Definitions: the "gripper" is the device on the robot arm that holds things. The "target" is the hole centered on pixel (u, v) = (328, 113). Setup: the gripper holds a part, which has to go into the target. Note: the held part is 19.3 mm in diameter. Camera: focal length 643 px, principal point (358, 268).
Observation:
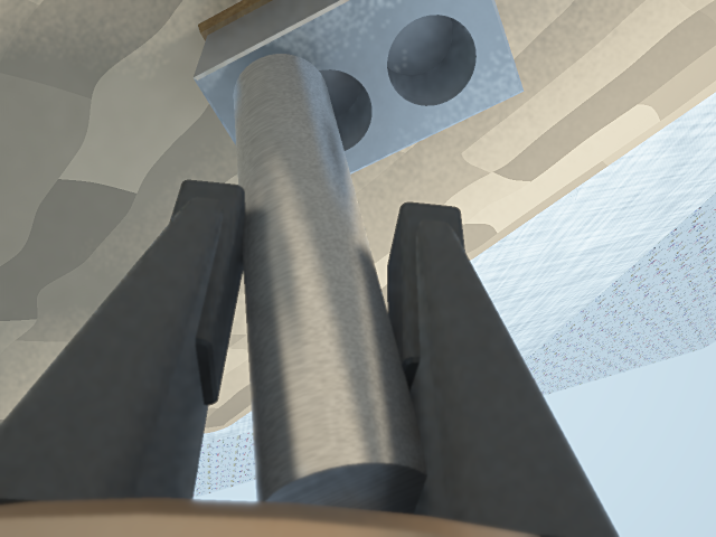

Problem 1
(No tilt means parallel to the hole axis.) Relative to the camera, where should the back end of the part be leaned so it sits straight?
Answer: Toward the camera

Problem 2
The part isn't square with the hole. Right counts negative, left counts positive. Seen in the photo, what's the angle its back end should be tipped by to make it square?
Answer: 3°

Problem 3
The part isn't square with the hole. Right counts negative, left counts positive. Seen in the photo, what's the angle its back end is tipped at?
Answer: -3°

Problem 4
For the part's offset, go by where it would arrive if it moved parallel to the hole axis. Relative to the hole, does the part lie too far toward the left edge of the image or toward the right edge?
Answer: It lies too far toward the left edge.

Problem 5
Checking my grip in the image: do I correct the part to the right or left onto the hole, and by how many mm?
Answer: Right, 9.7 mm

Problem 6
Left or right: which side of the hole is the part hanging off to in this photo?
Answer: left

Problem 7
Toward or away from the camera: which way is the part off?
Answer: Toward the camera

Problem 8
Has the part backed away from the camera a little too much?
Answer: No

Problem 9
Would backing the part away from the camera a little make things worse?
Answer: No
